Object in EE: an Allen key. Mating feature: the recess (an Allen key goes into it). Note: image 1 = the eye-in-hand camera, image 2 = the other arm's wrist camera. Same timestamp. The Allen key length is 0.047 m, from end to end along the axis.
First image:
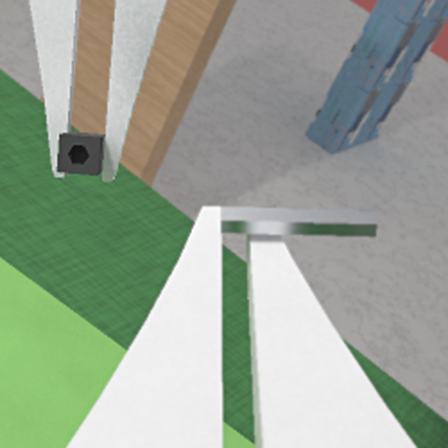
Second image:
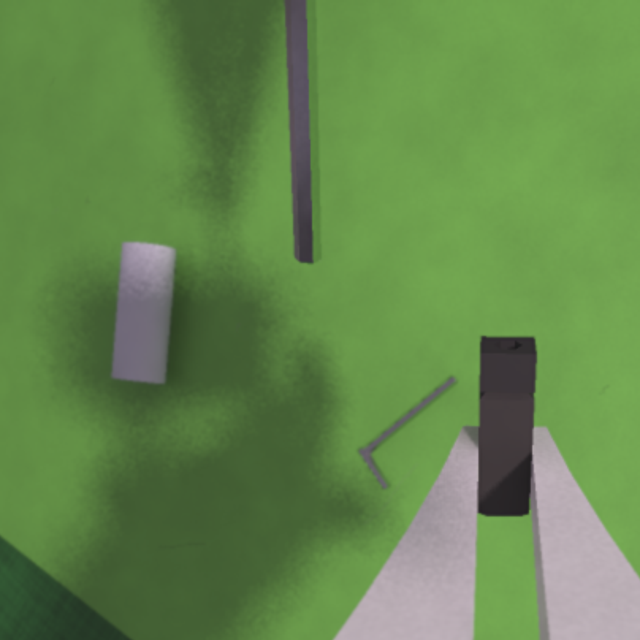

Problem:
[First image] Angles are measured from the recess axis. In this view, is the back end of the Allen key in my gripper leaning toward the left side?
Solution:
Yes
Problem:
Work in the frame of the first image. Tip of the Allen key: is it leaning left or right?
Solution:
Right.
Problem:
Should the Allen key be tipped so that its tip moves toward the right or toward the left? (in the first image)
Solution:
Its tip should move toward the left.
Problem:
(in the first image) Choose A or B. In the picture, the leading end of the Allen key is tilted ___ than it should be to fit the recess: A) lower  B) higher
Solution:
A
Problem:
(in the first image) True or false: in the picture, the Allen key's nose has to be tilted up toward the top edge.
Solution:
True
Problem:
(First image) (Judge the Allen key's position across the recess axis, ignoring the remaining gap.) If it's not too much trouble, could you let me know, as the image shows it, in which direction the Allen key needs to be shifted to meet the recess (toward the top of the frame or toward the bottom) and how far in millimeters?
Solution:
Toward the top of the frame, 7.8 mm
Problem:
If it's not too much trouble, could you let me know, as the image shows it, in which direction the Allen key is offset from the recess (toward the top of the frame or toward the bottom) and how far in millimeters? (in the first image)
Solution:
Toward the bottom of the frame, 7.8 mm
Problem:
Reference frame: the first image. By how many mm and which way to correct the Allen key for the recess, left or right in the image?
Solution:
25.2 mm left
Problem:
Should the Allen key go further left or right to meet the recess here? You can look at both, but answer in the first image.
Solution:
left
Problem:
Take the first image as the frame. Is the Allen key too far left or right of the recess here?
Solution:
right
